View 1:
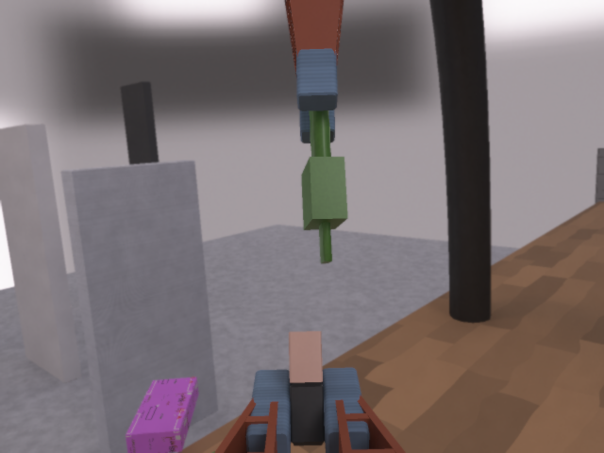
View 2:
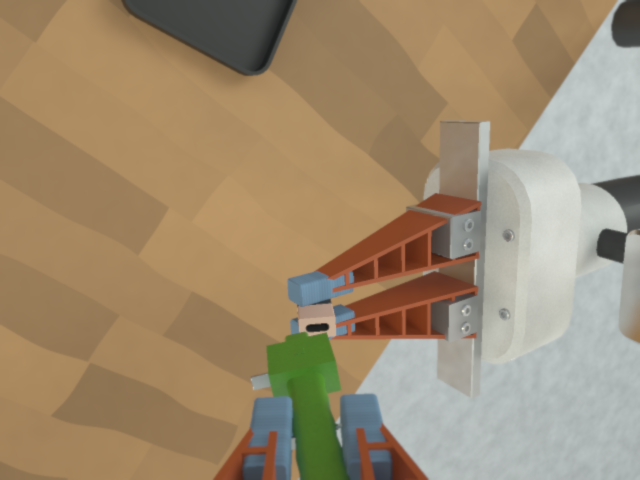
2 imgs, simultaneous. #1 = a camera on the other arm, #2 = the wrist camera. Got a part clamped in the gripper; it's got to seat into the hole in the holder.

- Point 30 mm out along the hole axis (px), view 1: (301, 208)
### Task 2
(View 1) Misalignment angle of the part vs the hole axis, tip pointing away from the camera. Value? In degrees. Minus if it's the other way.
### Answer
3
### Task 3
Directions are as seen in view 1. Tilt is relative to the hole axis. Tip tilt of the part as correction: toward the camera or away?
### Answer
As correction, the tip should be tilted 3° toward the camera.
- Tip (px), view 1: (326, 262)
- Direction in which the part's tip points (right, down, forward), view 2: [-0.13, -0.28, 0.95]
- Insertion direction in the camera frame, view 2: [-0.08, -0.27, 0.96]
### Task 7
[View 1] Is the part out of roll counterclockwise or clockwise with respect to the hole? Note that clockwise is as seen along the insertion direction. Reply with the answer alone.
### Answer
Counterclockwise
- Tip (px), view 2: (296, 336)
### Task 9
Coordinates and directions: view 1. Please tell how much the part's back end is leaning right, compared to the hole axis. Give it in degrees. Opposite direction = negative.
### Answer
-1
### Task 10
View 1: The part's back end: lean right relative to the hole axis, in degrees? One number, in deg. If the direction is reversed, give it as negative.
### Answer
-1
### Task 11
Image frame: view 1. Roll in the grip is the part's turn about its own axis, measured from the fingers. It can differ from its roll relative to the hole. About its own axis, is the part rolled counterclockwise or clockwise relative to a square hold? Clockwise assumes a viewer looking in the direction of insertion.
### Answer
Counterclockwise
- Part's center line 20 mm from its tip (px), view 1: (322, 187)
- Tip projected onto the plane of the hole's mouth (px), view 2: (294, 312)
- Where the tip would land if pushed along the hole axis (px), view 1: (328, 331)
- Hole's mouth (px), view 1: (304, 331)
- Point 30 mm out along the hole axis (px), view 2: (325, 374)
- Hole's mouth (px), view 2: (317, 327)
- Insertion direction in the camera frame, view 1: [0.03, 0.98, -0.21]
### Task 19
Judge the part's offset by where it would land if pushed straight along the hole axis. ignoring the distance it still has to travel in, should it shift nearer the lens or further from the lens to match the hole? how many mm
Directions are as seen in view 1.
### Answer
nearer the lens, 7 mm
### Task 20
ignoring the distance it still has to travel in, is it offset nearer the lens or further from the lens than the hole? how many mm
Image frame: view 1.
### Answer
further from the lens, 7 mm
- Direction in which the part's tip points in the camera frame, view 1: [0.04, 0.99, -0.16]
